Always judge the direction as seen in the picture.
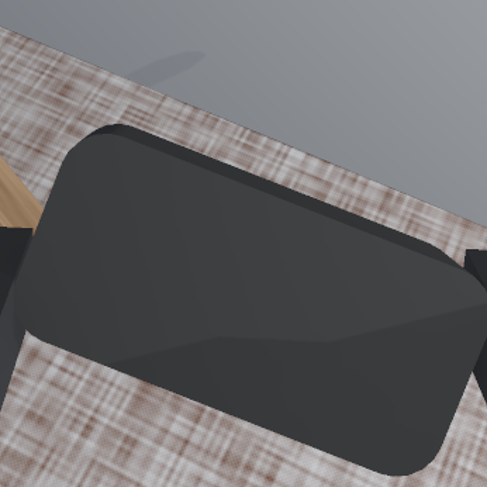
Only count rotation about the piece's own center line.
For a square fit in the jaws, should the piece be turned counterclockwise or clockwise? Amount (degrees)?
Counterclockwise, 18.8°
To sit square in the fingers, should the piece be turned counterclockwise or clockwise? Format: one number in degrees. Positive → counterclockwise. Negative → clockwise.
+18.8
